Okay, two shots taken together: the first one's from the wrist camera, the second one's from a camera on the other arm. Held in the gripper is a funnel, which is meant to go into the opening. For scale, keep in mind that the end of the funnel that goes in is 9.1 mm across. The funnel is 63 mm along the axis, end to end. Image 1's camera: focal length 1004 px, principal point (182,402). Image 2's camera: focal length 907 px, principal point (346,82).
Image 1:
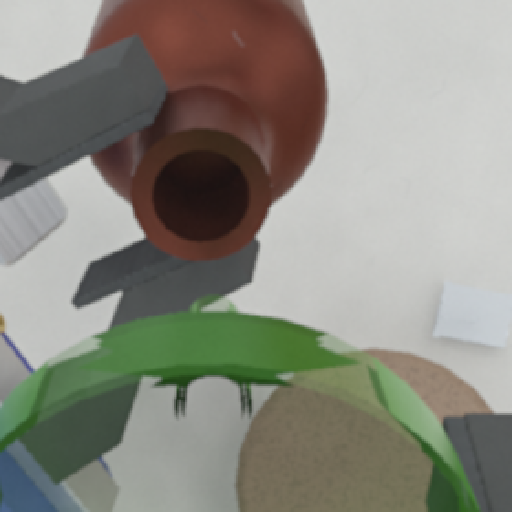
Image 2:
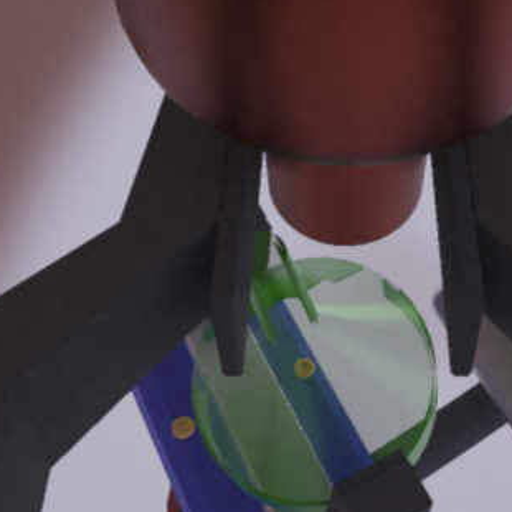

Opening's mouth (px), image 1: (200,197)
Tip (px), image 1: (213,319)
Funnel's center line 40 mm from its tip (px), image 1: (212,471)
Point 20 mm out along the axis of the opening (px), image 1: (200,260)
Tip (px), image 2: (261,255)
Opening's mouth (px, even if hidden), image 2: (345,176)
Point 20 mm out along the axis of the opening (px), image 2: (344,248)
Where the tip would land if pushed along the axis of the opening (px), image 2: (254,206)
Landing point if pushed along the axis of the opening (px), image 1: (213,273)
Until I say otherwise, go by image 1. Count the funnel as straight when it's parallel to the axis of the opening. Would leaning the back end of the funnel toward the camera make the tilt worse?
Yes
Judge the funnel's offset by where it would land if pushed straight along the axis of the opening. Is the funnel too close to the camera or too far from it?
Too far
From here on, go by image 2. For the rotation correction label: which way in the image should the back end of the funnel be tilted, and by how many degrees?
Left, 7°
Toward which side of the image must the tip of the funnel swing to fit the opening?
Right
